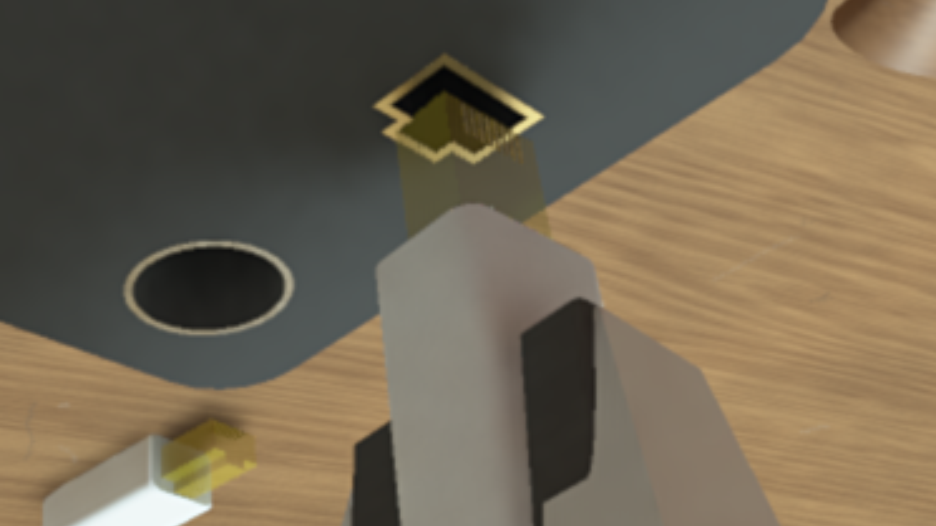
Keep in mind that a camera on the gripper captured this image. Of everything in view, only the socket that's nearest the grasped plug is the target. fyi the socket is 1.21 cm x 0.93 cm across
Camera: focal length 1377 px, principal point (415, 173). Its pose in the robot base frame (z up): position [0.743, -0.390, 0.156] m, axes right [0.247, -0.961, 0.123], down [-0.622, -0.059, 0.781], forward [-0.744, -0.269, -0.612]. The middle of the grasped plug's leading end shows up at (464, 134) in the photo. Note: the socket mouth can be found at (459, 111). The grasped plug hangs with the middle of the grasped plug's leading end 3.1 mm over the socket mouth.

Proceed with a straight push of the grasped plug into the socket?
Not yet. Twist the grasped plug 3 deg clockwise, as seen from its back end. Then guide it straight in.
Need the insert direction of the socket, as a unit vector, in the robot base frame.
[0.00, 0.00, -1.00]
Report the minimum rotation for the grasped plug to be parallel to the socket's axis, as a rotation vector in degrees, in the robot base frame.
[2, -1, 0]
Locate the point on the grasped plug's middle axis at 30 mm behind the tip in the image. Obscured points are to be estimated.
(510, 416)
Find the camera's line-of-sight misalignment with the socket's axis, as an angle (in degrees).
50 deg
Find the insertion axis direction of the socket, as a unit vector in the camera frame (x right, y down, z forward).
[-0.12, -0.78, 0.61]
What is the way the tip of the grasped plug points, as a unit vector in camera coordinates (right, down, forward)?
[-0.10, -0.77, 0.64]
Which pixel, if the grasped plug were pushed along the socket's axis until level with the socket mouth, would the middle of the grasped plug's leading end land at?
(459, 110)
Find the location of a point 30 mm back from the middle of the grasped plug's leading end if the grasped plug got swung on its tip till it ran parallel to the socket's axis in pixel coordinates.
(518, 421)
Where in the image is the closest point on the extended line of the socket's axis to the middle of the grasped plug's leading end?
(464, 135)
